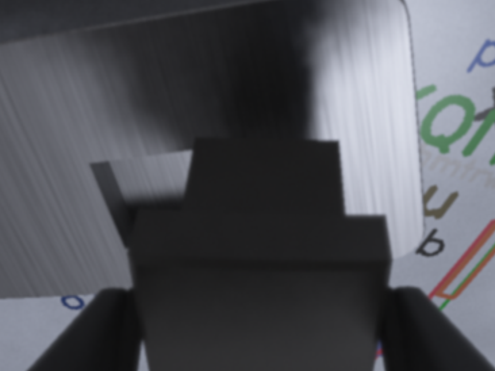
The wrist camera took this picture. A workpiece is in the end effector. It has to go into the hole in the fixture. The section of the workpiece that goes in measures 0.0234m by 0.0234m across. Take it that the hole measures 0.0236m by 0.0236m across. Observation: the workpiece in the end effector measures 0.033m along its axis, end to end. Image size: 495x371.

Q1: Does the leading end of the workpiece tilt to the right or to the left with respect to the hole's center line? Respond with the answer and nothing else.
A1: Right
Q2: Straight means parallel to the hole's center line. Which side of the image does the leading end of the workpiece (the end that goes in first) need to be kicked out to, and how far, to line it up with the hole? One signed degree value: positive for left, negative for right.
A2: 3°
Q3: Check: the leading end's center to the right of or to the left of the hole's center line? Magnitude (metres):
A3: Right, 0.018 m
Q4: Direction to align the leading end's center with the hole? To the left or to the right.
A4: Left
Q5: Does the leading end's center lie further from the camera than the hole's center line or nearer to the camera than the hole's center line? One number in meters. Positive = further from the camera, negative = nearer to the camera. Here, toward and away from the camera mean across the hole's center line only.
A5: -0.014
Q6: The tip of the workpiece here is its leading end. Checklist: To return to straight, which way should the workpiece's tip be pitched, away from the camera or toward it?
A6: The tip should be pitched 2° toward the camera.
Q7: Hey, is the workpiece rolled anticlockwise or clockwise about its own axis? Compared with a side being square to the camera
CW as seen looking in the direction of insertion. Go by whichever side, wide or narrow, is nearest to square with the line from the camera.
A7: Anticlockwise
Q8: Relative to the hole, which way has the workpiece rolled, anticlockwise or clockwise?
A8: Clockwise
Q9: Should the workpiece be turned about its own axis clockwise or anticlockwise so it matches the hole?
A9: Anticlockwise
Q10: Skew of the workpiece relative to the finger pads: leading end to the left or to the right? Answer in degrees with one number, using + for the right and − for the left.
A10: 2
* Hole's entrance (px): (164, 202)
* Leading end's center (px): (266, 193)
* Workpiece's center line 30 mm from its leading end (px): (260, 330)
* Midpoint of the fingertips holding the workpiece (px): (260, 300)
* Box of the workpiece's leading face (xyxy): [195, 137, 339, 243]
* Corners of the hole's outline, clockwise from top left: (88, 163), (210, 147), (236, 236), (125, 249)
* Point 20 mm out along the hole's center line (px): (153, 279)
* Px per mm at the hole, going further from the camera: 3.7
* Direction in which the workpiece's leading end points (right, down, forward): [0.02, -0.43, 0.90]
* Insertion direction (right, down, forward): [-0.02, -0.46, 0.89]
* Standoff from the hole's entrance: 0.011 m
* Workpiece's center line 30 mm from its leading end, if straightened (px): (269, 334)
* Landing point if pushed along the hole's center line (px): (265, 154)
